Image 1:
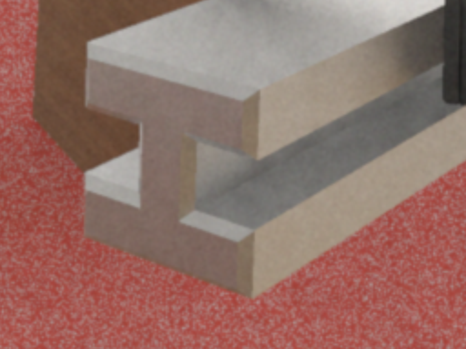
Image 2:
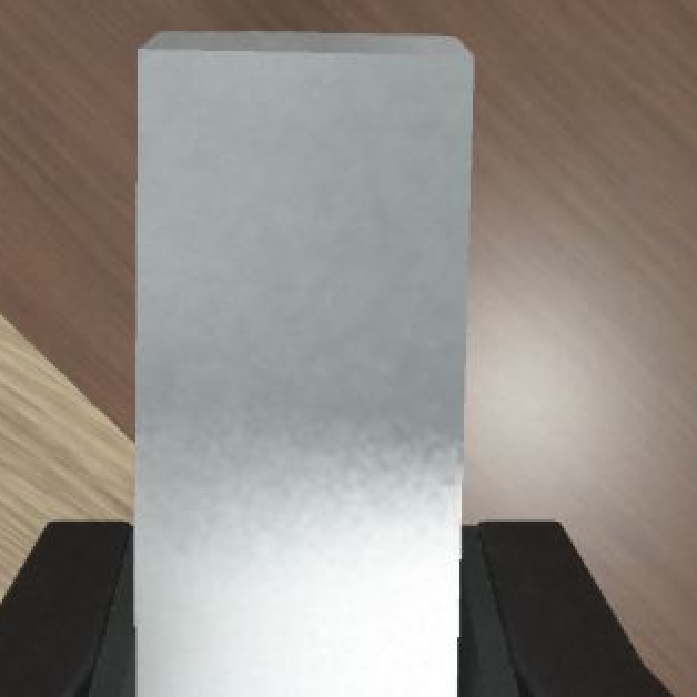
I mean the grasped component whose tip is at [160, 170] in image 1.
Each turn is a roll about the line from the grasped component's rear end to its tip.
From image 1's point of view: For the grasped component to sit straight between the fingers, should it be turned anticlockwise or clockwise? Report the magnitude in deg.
Anticlockwise, 6°
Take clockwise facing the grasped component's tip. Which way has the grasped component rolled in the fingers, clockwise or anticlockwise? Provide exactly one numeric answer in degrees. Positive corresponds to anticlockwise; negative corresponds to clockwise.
-6
